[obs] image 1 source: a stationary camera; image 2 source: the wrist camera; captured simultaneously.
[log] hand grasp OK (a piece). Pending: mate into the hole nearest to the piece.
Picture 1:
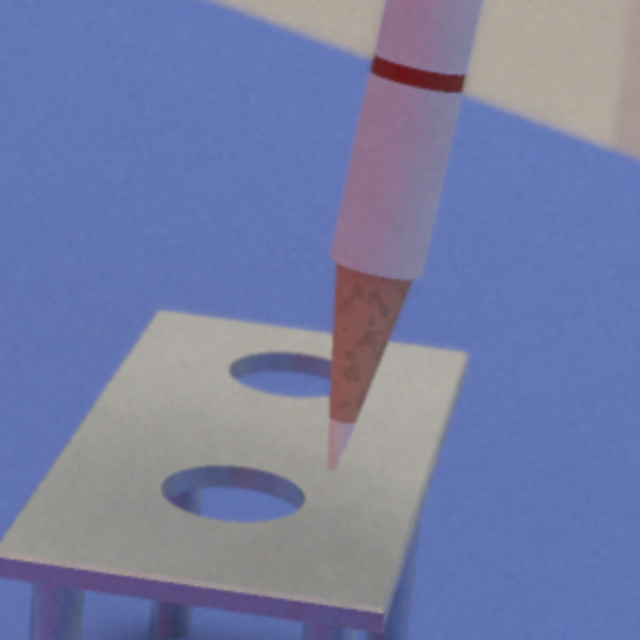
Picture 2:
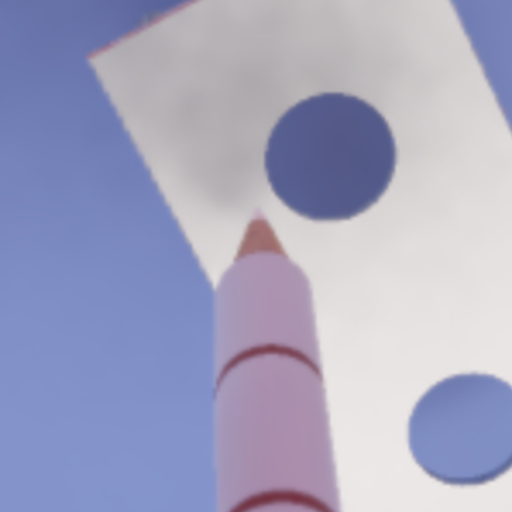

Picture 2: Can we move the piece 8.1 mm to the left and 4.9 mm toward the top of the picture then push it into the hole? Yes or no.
No. That move goes the wrong way. Swing the piece's rear end 2° to the right and 8° toward the top of the picture, pivoting on its leading end. Shift the piece 8.1 mm to the right and 4.9 mm toward the top of the picture. Then push it straight in.
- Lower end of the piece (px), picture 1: (331, 469)
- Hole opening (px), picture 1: (233, 493)
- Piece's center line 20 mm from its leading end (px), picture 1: (373, 276)
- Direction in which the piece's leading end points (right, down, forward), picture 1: [-0.21, 0.95, 0.24]
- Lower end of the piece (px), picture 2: (257, 211)
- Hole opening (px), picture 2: (330, 158)
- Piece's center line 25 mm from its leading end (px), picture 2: (264, 315)
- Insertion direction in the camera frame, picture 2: [-0.01, -0.31, 0.95]
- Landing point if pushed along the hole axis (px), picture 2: (255, 202)
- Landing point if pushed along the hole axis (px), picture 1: (327, 504)

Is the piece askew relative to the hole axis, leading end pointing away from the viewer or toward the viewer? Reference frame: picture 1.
Toward

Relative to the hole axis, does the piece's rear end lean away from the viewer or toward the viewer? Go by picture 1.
Away
